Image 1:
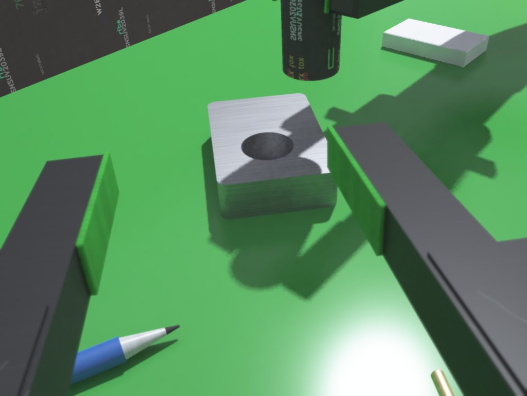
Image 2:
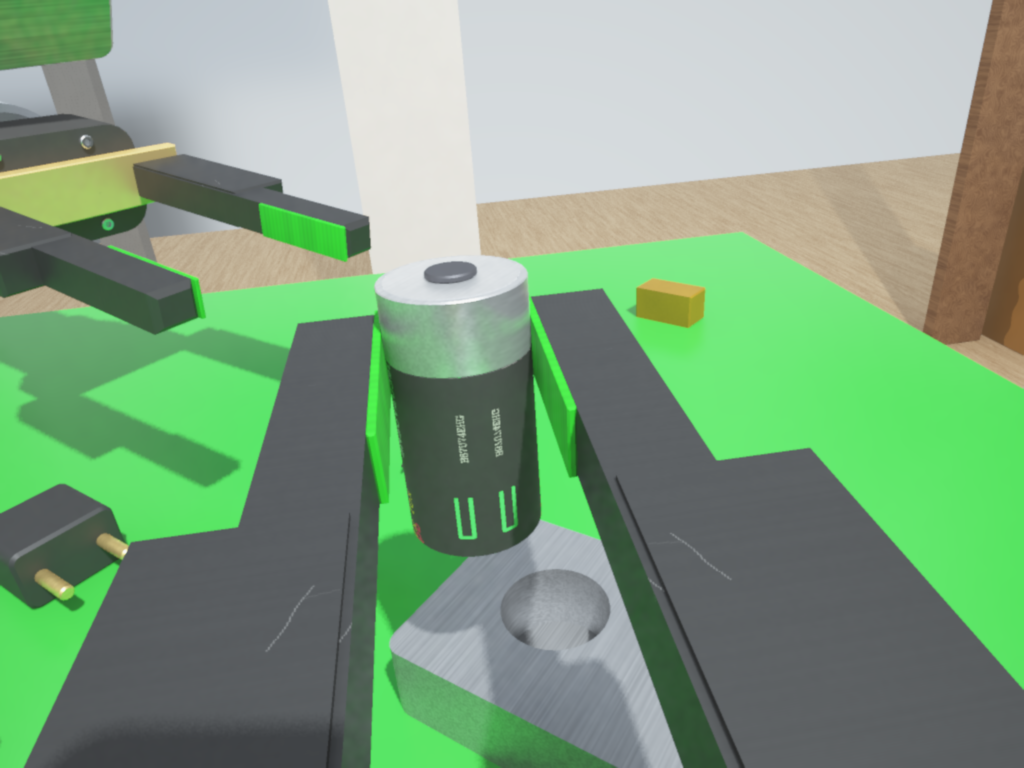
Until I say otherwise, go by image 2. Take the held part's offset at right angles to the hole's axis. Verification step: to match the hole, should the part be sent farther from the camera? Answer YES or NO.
YES
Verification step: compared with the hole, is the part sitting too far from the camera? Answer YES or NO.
NO
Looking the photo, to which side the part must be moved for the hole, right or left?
Right
